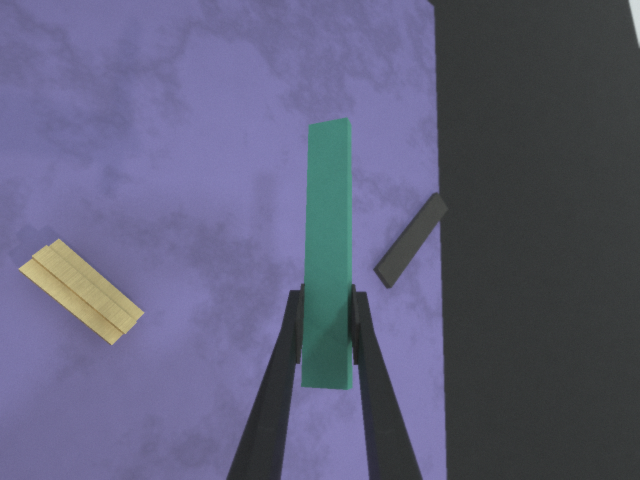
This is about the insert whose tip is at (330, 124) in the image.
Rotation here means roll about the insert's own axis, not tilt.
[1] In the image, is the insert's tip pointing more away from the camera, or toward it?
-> Away
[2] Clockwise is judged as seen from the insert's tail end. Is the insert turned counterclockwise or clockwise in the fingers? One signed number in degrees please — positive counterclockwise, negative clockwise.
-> 20
